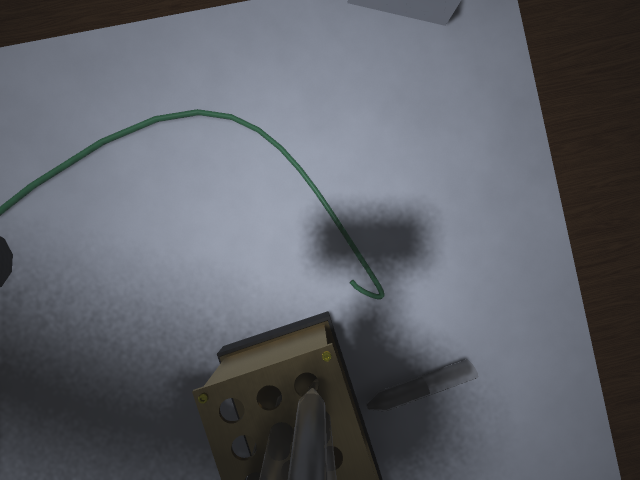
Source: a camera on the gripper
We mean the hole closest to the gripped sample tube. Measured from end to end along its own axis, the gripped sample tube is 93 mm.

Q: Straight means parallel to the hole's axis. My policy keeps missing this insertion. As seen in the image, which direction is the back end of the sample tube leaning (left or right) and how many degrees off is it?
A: Left, 1.9 degrees
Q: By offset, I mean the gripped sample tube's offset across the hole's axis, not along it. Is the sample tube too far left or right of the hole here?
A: right
